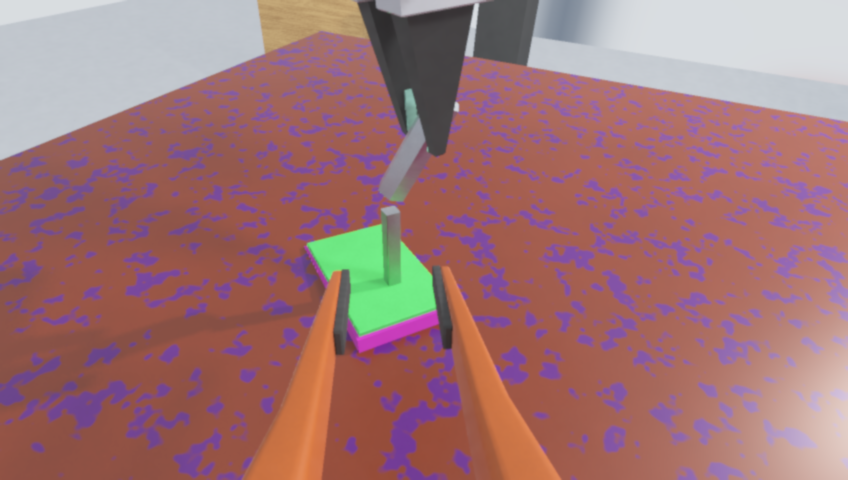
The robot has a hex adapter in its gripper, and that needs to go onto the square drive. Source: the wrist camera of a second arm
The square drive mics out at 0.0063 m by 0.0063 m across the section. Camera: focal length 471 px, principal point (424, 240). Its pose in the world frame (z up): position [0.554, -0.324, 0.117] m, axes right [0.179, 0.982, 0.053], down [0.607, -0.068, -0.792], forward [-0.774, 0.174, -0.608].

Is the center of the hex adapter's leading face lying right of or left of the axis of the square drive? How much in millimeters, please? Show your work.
Leading end at (391, 192), square drive at (390, 210)
Gap along the axis ≈ 6.6 mm
Pushed straight on, it lands at (391, 205)
Its miss has a component of 1.2 px right
Scale that way ≈ 2.39 px/mm
Offset = 1.2 / 2.39 = 0.5 mm
Answer: Right, 0.5 mm
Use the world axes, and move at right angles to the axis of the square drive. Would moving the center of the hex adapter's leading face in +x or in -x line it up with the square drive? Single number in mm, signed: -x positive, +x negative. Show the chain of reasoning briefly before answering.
Move right ≈ -0.5 mm, along [0.11, 0.99, 0.03]
Move away from the camera ≈ -3.9 mm, along [-0.99, 0.11, -0.08]
x: -0.5 × 0.11 + -3.9 × -0.99 = 3.8 mm
Answer: -3.8
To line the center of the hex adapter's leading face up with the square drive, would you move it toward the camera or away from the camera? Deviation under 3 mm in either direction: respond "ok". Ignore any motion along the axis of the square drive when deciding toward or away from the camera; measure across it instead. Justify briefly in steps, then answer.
Leading end at (391, 192), square drive at (390, 210)
Gap along the axis ≈ 6.6 mm
Pushed straight on, it lands at (391, 205)
Its miss has a component of 4.5 px away from the camera
Scale that way ≈ 1.17 px/mm
Offset = 4.5 / 1.17 = 3.8 mm
Answer: Toward
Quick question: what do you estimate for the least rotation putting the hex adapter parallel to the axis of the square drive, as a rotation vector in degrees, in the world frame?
[25, -12, 2]
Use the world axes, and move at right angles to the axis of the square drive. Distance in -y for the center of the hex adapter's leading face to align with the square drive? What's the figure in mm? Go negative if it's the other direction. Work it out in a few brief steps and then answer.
Move right ≈ -0.5 mm, along [0.11, 0.99, 0.03]
Move away from the camera ≈ -3.9 mm, along [-0.99, 0.11, -0.08]
y: -0.5 × 0.99 + -3.9 × 0.11 = -0.9 mm
Answer: 0.9
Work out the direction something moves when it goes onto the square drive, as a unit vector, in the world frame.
[0.08, 0.03, -1.00]
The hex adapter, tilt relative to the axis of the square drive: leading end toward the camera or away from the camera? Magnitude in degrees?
Away, 10°
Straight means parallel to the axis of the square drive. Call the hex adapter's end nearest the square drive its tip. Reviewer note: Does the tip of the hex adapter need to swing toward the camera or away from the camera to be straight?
The tip needs to swing 10° toward the camera.
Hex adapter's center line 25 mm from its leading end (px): (418, 145)
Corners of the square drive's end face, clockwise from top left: (380, 208), (394, 205), (400, 212), (386, 215)
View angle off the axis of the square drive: 60°
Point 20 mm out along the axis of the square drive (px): (389, 166)
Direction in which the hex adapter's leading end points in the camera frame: [-0.47, 0.67, 0.58]
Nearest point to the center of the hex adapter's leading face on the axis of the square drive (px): (390, 196)
